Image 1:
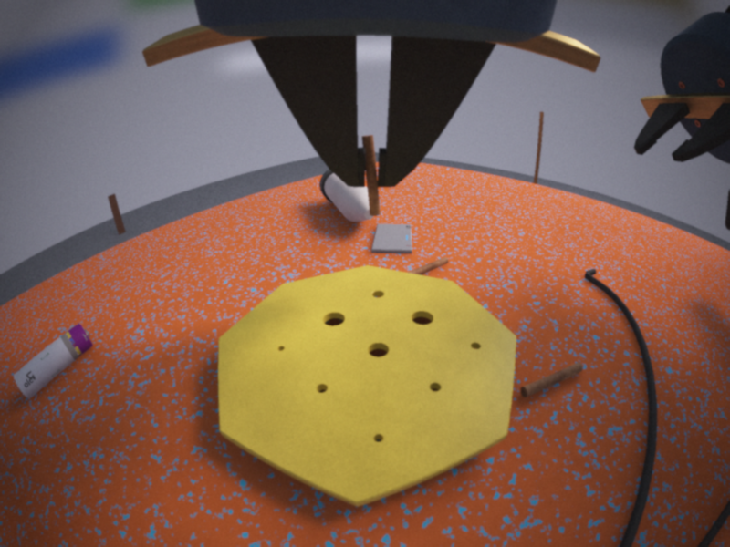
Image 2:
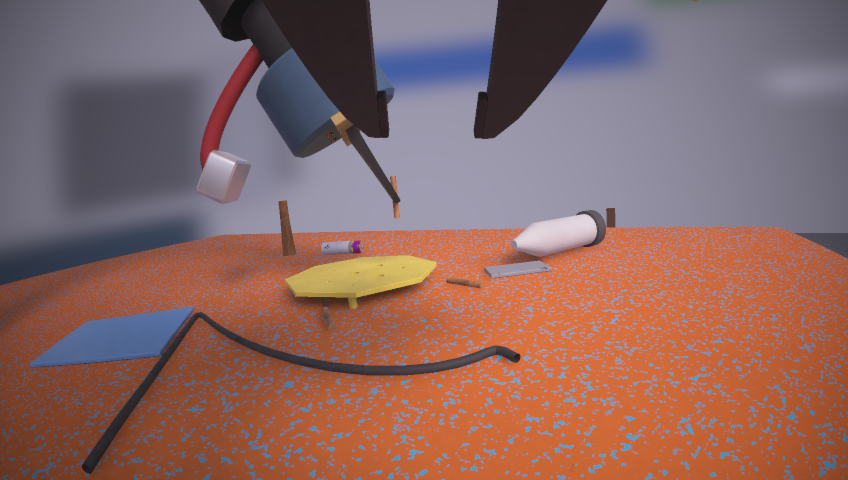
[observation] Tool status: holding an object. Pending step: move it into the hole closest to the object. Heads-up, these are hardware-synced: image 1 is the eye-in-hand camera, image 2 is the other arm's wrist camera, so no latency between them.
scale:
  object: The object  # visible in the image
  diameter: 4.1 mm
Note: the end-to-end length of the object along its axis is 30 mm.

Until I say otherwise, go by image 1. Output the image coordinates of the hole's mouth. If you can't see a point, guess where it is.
[377, 293]
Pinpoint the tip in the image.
[375, 214]
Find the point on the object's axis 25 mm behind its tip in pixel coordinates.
[368, 148]
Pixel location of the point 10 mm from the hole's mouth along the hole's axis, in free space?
[377, 273]
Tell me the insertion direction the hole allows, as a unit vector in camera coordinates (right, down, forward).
[0.04, 0.87, 0.50]
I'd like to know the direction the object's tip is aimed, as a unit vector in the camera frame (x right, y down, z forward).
[0.10, 0.86, 0.50]
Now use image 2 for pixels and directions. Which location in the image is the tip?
[397, 218]
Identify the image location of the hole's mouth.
[401, 267]
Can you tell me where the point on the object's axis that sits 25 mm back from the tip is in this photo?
[393, 182]
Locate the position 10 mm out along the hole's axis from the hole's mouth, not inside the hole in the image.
[399, 253]
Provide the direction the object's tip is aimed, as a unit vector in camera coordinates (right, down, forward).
[0.11, 0.99, 0.08]
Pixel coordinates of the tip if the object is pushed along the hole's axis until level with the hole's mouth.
[402, 267]
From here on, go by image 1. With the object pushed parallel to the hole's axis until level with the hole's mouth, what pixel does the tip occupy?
[376, 292]
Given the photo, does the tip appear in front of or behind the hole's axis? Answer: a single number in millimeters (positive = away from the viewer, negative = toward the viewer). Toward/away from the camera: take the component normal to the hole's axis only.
1
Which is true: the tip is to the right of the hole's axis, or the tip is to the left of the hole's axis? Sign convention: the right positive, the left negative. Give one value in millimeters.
0
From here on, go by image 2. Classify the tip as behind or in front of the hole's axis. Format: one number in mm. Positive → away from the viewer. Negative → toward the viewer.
0
